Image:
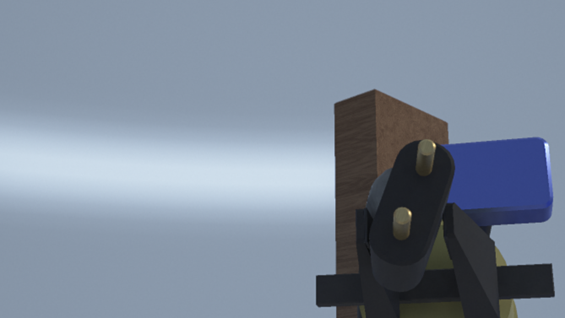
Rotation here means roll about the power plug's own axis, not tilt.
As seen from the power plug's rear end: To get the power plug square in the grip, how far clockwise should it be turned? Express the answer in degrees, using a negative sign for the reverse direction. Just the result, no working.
+21
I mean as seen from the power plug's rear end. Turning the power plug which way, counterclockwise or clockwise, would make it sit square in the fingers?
Clockwise
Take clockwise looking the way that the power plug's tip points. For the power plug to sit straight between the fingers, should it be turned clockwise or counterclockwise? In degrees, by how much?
21 deg clockwise
